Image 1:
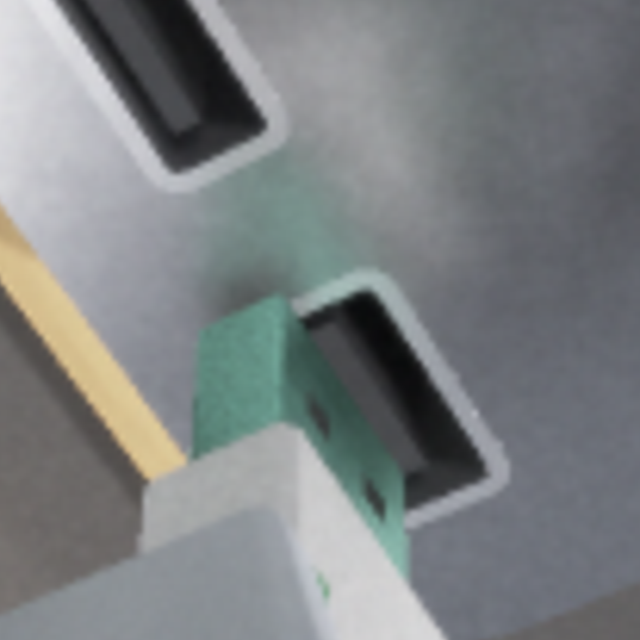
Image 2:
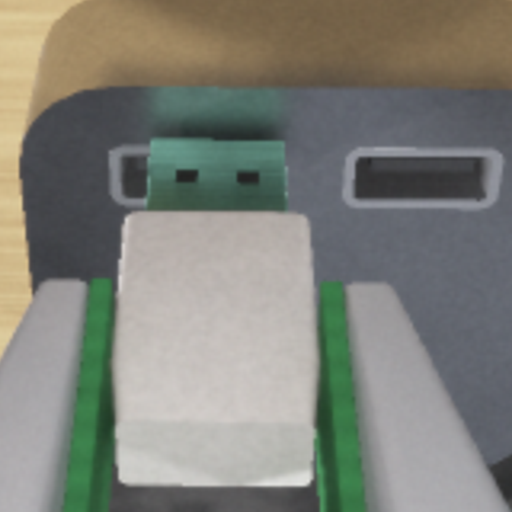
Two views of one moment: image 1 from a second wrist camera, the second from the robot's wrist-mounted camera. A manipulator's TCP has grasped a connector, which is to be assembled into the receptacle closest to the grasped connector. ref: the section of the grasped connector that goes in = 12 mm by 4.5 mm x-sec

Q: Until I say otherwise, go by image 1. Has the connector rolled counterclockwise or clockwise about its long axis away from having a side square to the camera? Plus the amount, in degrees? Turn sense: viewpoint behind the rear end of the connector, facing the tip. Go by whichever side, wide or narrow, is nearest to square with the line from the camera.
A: 28.9° counterclockwise
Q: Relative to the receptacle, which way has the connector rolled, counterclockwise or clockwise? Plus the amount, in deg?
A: 0.0°
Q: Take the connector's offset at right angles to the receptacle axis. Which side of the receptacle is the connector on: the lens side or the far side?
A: the lens side
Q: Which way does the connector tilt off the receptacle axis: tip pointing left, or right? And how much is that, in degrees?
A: 0.0°
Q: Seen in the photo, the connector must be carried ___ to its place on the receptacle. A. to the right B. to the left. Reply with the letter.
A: A
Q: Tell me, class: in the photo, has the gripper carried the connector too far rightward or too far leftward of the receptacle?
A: It has carried it too far leftward.
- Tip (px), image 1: [301, 403]
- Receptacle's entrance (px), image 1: [386, 403]
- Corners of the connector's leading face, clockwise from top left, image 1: [195, 329], [281, 288], [404, 474], [321, 510]
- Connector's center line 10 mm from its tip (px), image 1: [302, 538]
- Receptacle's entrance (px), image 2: [187, 176]
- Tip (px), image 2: [217, 158]
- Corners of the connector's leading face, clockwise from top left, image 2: [150, 137], [284, 138], [282, 178], [151, 177]
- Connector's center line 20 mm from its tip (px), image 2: [216, 309]
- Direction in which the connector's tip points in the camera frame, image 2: [0.02, -0.59, 0.80]
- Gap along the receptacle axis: 0.001 m
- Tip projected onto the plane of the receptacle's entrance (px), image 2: [217, 150]
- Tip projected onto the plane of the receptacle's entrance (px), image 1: [301, 387]
